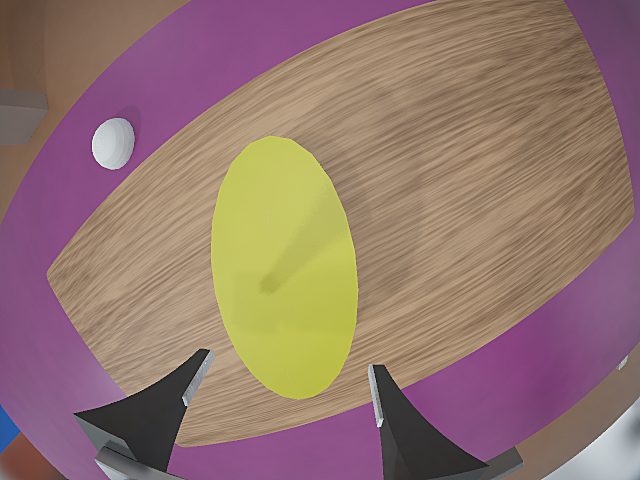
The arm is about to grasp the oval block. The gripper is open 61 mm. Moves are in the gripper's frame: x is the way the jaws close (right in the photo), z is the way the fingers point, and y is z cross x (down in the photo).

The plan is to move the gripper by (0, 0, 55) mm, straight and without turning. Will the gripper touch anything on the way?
Yes
